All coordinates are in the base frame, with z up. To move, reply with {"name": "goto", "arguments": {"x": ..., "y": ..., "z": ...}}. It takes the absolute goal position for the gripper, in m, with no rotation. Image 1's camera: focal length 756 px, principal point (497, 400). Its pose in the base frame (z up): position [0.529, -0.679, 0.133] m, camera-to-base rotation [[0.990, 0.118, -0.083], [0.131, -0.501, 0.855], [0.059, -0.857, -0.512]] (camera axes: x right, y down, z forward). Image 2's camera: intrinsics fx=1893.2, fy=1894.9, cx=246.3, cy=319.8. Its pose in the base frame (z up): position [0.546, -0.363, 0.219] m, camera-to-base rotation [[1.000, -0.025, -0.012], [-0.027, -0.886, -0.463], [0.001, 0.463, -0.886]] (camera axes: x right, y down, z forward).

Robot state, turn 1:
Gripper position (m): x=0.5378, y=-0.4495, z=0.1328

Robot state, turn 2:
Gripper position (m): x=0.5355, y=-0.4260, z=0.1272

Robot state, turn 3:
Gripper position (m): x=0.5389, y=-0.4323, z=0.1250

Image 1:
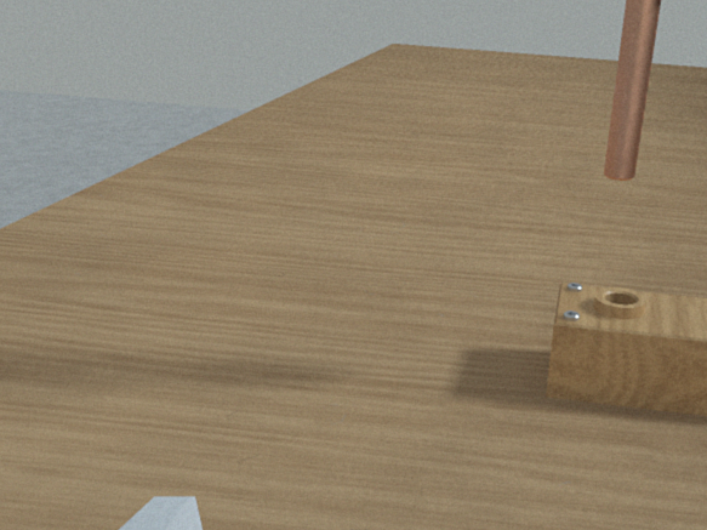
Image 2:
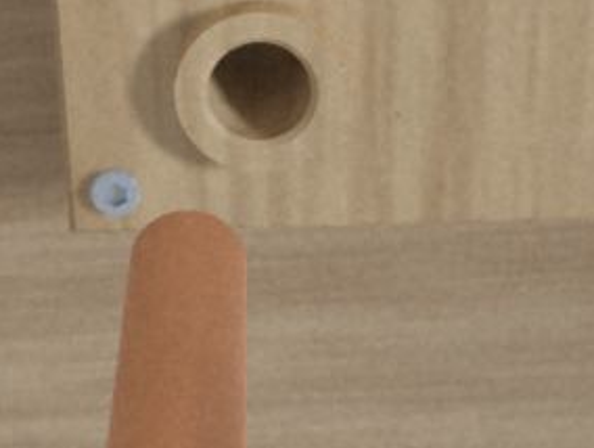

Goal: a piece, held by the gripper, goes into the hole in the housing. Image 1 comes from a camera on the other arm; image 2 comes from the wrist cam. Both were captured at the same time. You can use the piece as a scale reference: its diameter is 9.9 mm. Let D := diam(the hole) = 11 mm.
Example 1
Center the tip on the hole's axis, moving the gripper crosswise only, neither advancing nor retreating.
{"name": "goto", "arguments": {"x": 0.5452, "y": -0.4328, "z": 0.1250}}

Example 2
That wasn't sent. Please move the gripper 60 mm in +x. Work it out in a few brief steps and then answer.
Now at x=0.5389, y=-0.4323, z=0.1250
Move by x=0.0600, y=0.0000, z=0.0000
x: 0.5389 + 0.0600 = 0.5989
y: -0.4323 + 0.0000 = -0.4323
z: 0.1250 + 0.0000 = 0.1250
Final answer: {"name": "goto", "arguments": {"x": 0.5989, "y": -0.4323, "z": 0.1250}}

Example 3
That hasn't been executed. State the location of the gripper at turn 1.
x=0.5378, y=-0.4495, z=0.1328

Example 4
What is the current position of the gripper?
x=0.5389, y=-0.4323, z=0.1250
